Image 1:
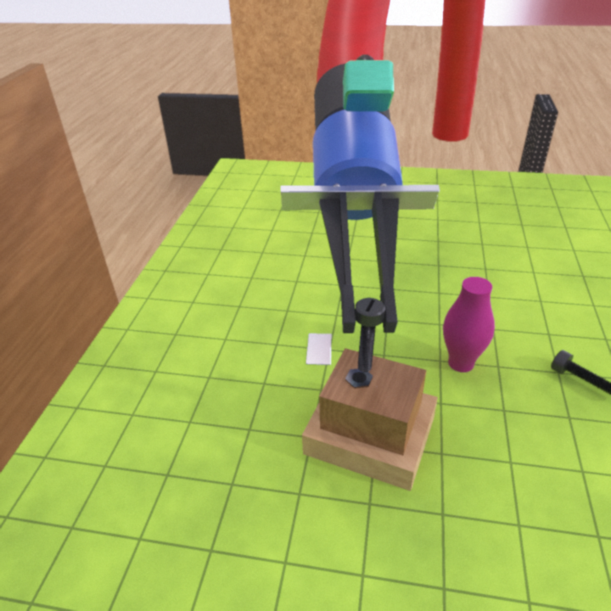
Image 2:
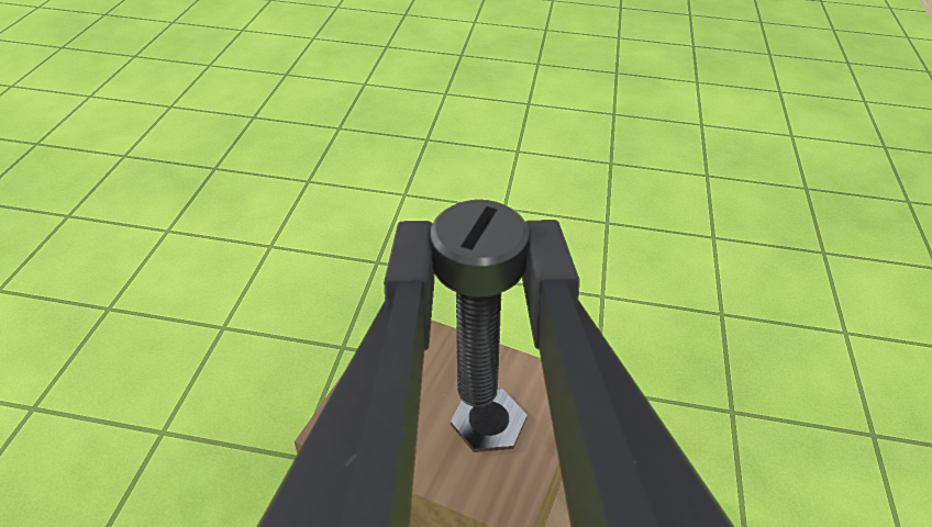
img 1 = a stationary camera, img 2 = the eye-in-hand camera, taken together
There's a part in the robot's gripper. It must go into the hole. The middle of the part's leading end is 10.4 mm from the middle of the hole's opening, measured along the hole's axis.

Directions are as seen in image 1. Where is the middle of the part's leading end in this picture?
(364, 367)
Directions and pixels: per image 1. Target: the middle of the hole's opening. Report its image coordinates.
(359, 377)
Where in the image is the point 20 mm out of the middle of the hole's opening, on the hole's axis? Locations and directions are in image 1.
(360, 356)
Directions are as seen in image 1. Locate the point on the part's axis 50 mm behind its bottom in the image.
(369, 310)
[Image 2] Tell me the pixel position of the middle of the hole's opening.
(489, 417)
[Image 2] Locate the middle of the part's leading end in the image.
(477, 391)
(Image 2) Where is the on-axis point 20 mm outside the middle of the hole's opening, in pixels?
(493, 369)
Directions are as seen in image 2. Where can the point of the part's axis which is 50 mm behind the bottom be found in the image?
(479, 243)
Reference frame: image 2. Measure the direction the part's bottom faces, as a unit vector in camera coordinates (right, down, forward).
[0.00, 0.71, 0.70]
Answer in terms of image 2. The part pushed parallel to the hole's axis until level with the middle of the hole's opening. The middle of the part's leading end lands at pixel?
(476, 415)
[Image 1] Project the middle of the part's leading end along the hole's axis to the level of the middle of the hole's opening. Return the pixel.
(364, 377)
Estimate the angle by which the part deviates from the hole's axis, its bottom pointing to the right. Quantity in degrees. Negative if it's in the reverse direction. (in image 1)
-1.7
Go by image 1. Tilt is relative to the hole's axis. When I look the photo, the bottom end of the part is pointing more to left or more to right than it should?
left
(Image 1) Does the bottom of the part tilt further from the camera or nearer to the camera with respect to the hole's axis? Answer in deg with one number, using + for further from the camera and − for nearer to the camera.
-1.3
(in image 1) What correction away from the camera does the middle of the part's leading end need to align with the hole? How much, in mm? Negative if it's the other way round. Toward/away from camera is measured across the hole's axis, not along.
0.3
